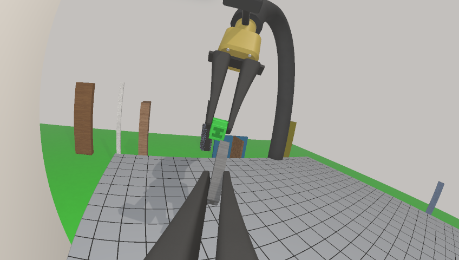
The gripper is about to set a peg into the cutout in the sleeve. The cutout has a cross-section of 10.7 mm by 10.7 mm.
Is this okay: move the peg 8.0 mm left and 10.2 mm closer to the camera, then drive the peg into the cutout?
No. Tilt the peg's tail end 4° right and 30° closer to the camera, pivoting on its leading end. Then make that move, and push it straight in.
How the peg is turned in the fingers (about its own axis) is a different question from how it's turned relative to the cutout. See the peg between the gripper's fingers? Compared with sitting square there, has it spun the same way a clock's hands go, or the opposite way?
It has spun the same way as a clock's hands, by 15°.
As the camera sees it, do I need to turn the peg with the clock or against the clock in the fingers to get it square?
against
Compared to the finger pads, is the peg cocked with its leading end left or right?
Right
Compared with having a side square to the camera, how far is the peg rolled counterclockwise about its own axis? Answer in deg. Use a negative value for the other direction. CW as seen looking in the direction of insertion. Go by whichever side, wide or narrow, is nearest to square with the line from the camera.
-6
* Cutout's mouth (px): (217, 133)
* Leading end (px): (223, 143)
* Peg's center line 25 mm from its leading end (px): (220, 162)
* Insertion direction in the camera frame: [-0.02, -0.23, 0.97]
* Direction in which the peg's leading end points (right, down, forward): [0.12, -0.67, 0.73]
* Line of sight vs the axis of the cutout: 14°
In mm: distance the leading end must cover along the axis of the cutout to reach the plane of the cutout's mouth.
Unclear from nearly end-on: about 0 to 8 mm. A look from the side would help.
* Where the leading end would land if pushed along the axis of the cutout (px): (224, 142)
